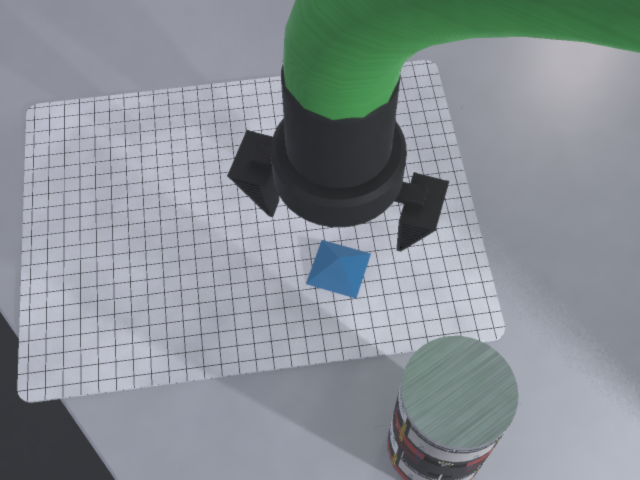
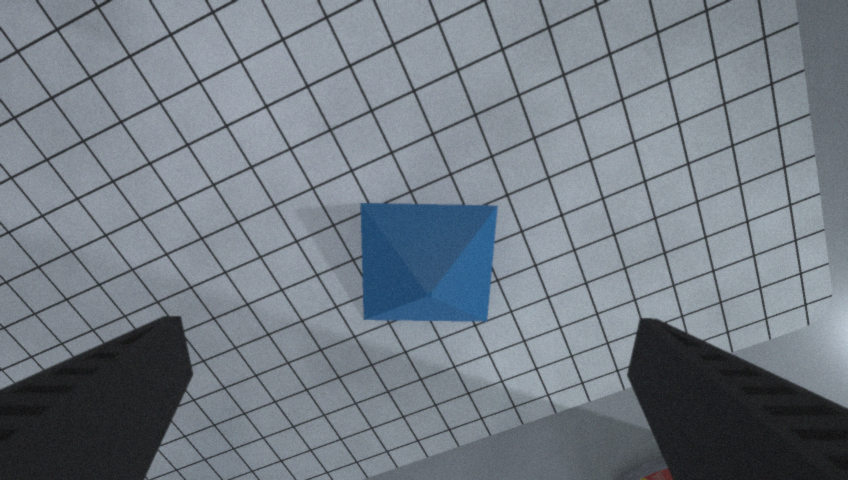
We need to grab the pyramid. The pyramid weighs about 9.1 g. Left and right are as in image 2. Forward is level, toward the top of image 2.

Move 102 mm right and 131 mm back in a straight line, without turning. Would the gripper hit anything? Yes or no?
Yes
